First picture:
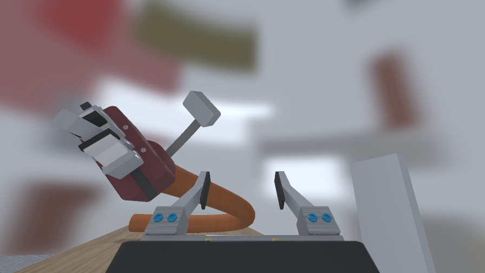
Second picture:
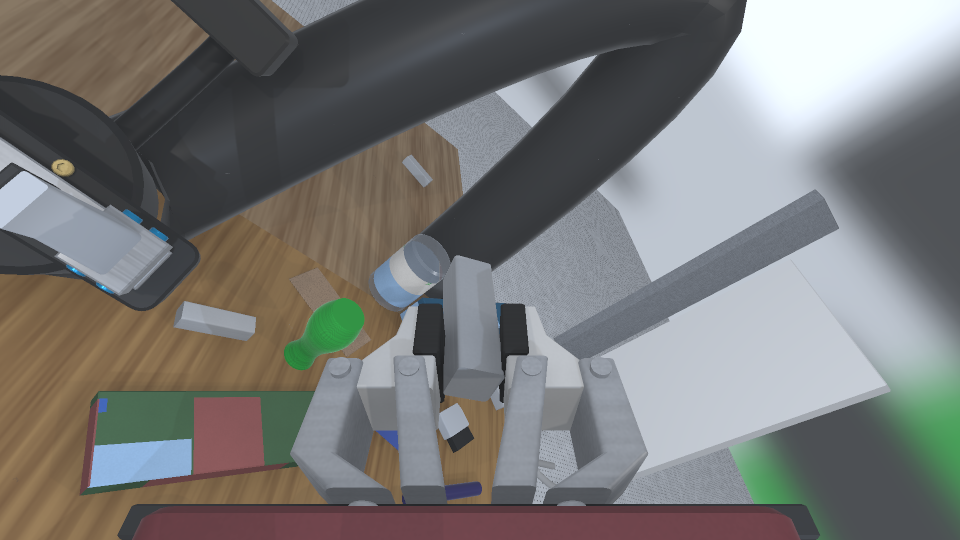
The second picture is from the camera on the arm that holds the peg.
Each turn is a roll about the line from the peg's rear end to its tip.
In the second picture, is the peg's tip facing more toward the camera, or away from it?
away
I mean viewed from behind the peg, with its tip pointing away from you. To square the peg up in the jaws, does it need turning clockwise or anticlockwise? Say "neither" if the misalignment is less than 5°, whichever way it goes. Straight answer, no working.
anticlockwise
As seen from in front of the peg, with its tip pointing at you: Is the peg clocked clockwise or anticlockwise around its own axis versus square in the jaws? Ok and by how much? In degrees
anticlockwise, 22.5°
